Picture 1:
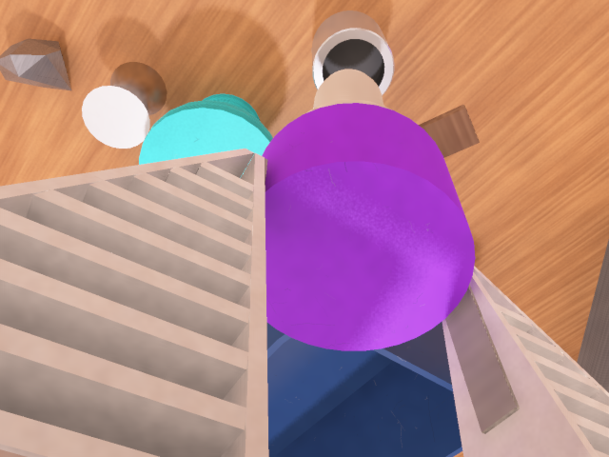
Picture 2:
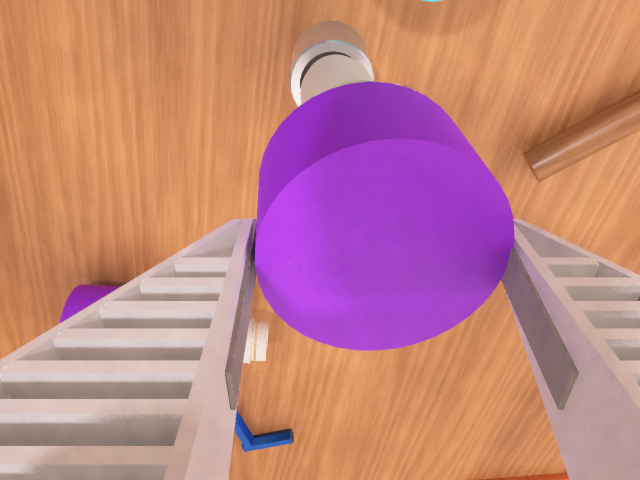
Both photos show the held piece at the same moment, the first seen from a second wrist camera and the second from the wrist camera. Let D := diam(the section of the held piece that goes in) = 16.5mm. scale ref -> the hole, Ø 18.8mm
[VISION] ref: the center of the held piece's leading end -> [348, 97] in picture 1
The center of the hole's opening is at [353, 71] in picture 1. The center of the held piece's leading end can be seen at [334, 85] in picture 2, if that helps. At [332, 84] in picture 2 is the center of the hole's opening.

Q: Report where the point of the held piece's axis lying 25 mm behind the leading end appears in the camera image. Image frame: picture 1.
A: [348, 132]
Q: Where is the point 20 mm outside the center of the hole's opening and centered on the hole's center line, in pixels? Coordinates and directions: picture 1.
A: [359, 94]
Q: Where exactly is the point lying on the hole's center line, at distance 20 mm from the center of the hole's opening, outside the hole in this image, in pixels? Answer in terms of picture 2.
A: [334, 110]
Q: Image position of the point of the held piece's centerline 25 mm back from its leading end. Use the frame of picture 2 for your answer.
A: [345, 121]
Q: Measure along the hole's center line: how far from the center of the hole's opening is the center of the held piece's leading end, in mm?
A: 12.4 mm
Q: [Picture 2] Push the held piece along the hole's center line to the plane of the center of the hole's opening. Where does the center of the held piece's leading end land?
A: [333, 70]
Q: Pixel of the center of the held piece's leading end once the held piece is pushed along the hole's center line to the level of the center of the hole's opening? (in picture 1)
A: [345, 82]
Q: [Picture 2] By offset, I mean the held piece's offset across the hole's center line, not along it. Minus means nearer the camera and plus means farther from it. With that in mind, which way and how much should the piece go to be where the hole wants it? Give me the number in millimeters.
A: +4.1 mm
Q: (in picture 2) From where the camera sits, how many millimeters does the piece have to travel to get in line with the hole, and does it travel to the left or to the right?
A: 0.6 mm, to the left
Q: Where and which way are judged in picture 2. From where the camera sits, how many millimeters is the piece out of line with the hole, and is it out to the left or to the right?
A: 0.6 mm, to the right
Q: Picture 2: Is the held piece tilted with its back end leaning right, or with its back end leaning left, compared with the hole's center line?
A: Right
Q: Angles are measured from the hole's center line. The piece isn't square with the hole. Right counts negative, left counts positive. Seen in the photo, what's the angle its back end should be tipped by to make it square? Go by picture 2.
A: 4°
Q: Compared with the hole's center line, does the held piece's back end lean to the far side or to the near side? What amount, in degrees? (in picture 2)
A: Near side, 1°
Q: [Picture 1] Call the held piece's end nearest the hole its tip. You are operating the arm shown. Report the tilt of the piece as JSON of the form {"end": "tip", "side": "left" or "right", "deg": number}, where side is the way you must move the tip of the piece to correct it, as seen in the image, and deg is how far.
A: {"end": "tip", "side": "left", "deg": 3}
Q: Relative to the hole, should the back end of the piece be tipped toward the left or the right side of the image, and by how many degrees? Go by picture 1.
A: Toward the right side, 3 degrees
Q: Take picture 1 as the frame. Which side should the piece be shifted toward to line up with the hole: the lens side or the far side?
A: the lens side
